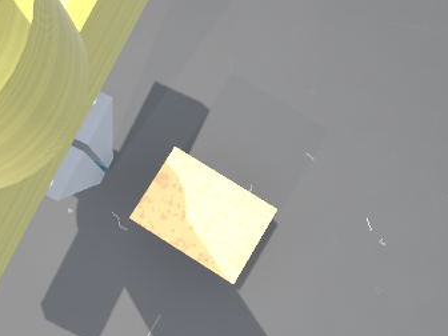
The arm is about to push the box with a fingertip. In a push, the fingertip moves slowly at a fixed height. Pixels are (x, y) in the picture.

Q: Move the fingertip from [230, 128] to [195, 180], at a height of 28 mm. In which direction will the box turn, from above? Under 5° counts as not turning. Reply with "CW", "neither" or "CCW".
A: CCW

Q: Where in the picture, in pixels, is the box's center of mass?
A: [203, 215]
